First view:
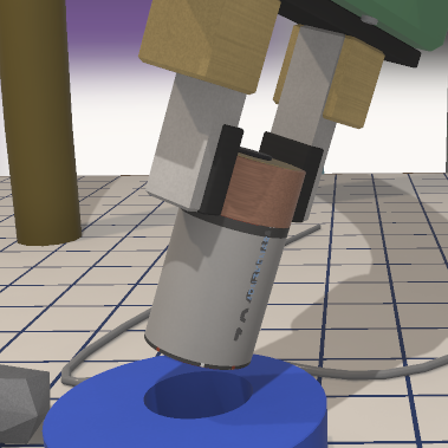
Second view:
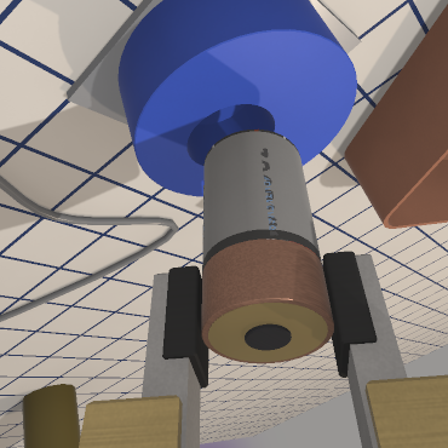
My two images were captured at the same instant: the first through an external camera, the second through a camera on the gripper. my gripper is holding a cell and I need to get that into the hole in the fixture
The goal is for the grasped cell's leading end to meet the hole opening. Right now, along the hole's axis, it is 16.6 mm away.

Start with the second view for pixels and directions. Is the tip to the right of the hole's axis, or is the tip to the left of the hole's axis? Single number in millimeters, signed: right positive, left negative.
2.9

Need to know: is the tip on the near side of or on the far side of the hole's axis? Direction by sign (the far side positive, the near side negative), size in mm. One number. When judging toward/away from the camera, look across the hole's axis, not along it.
-2.6

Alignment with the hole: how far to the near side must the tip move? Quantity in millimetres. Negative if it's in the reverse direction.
-2.6

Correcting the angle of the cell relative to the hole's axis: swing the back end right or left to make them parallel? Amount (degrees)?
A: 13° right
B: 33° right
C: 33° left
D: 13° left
A

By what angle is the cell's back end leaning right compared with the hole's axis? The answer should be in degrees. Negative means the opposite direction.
-13

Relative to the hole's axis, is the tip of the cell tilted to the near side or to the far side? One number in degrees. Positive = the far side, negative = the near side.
14

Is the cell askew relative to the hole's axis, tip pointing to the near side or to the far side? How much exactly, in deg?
14° to the far side
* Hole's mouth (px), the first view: (199, 393)
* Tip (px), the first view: (198, 348)
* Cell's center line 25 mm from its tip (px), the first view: (219, 271)
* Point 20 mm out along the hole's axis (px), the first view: (195, 333)
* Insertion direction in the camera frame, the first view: [0.01, 0.97, 0.26]
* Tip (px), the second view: (252, 165)
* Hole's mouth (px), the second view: (231, 137)
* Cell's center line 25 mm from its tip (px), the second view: (257, 222)
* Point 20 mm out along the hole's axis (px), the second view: (249, 180)
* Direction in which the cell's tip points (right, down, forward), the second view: [-0.02, -0.68, 0.74]
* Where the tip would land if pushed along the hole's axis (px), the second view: (237, 130)
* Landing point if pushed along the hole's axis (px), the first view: (201, 398)

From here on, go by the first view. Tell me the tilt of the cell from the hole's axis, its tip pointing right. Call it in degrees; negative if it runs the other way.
-18

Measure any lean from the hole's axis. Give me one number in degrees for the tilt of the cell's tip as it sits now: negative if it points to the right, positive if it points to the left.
+18°
